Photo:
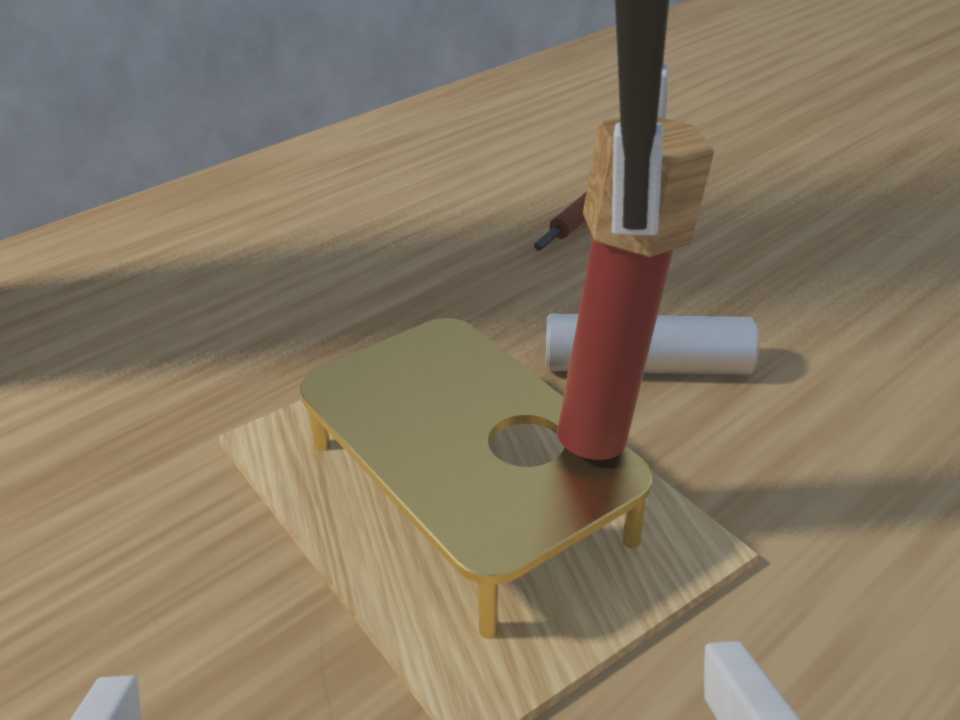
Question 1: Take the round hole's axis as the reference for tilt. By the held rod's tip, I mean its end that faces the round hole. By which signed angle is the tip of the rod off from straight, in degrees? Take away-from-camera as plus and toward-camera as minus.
-2°
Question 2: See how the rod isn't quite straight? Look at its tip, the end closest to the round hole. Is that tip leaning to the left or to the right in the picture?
Left
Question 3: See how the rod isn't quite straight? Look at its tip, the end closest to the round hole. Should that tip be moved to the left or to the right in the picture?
Right
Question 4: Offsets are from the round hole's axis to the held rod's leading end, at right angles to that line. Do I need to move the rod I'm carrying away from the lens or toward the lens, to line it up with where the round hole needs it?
I need to move it away from the lens.
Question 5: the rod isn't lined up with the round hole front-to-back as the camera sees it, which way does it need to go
back, away from the camera
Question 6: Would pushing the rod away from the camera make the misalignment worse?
No
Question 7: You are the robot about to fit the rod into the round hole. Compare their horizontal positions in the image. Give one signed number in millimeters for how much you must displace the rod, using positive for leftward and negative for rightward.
+18 mm
